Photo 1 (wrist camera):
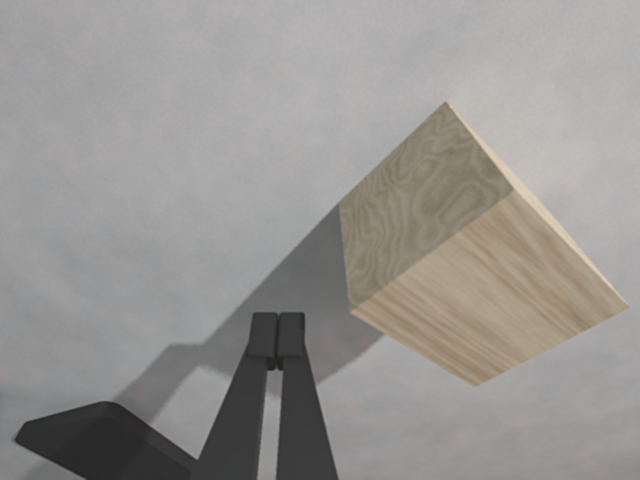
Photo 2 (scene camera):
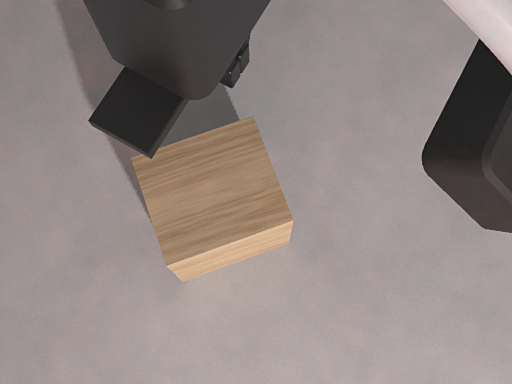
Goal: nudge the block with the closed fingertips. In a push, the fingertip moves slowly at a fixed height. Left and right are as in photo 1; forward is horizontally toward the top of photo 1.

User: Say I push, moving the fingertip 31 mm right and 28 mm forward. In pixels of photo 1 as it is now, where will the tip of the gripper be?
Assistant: (385, 250)

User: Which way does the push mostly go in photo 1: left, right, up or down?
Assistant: right

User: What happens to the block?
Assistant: It slides, and turns clockwise by about 20° (seen from above).
